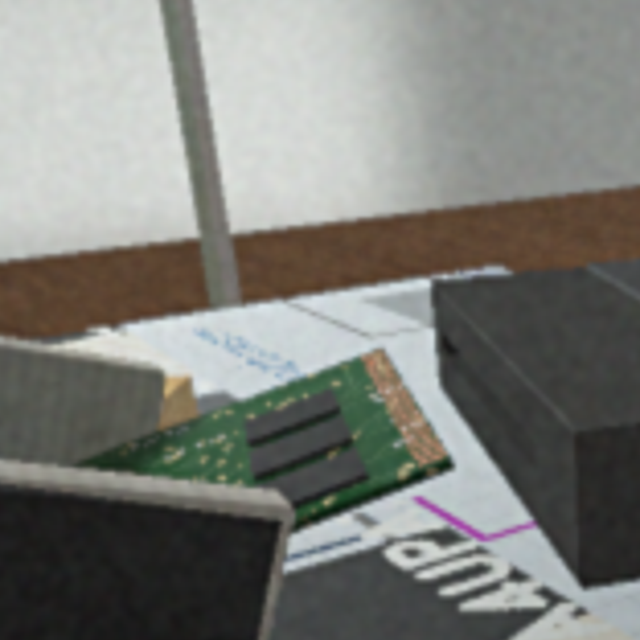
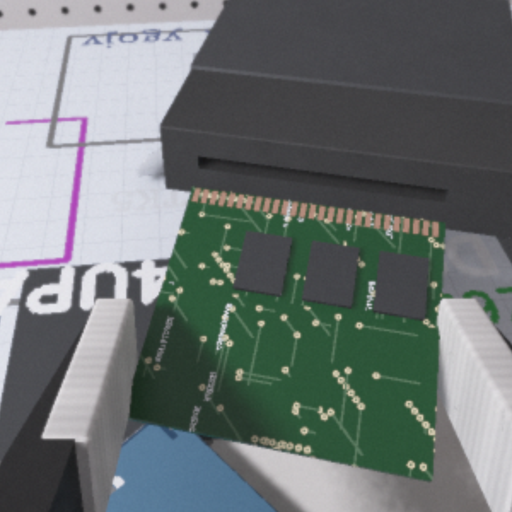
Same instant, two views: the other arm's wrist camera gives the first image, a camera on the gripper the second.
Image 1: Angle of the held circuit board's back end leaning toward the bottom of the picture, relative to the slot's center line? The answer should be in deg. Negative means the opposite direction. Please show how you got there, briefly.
Leading end at [414, 398]
30 mm back along its center line: [208, 478]
If it were straight, that would be at [189, 423]
The difference has a component of 56.9 px toward the bottom of the picture
At about 7.5 px/mm, that's 56.9 / 7.5 = 7.6 mm
Its back end leans asin(7.6 / 30) = 15° that way, so its leading end points toward the top of the picture
=> +15
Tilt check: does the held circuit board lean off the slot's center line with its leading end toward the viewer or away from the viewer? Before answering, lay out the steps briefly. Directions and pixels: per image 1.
If it were straight, the held circuit board would be seen about 82° from end-on
It's seen about 87° from end-on
Its back end leans 87 - 82 = 5° away from the viewer, so its leading end points toward the viewer
=> Toward
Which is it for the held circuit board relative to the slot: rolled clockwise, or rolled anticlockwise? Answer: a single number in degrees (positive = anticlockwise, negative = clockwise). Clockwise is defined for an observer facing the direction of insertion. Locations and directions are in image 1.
0
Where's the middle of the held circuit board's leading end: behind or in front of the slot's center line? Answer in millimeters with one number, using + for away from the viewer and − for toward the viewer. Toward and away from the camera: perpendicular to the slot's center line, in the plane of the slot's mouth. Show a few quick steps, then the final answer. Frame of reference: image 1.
Image 1: leading end at [414, 398], slot at [482, 391]
Image 2: leading end at [314, 205], slot at [318, 178]
Let g be the gap along the axis, d the offset away from image 1's camera, and s the offset downward in image 1
s ≈ -0.1 mm
In image 1 it looks 9.6 mm out along the axis: 0.98 g + 0.19 d = 9.6
In image 2 it looks 0.4 mm across the axis (right is positive): -0.93 d + 0.37 s = 0.4
Solving: g = 9.9 mm, d = -0.5 mm
=> -0.5
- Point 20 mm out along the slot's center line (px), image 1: [341, 407]
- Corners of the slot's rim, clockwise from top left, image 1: [442, 333], [534, 442], [535, 470], [444, 354]
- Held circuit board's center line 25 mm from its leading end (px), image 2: [296, 308]
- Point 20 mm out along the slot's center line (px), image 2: [306, 237]
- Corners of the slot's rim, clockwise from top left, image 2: [197, 156], [448, 189], [445, 202], [198, 168]
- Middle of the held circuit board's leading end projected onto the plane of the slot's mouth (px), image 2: [320, 178]
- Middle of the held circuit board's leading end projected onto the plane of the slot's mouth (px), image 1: [483, 391]
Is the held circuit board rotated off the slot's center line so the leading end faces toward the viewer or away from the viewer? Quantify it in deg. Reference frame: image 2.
15° toward
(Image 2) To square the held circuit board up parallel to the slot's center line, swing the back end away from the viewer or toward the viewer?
Toward
